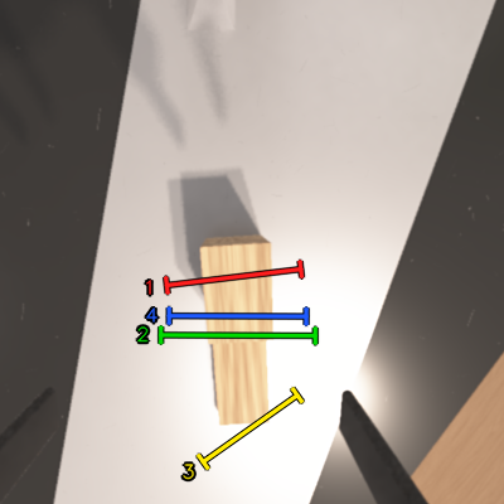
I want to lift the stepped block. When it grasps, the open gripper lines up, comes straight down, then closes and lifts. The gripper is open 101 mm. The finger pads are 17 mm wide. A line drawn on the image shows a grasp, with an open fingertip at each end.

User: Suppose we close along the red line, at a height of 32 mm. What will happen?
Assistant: It's held firmly, and lifts cleanly.
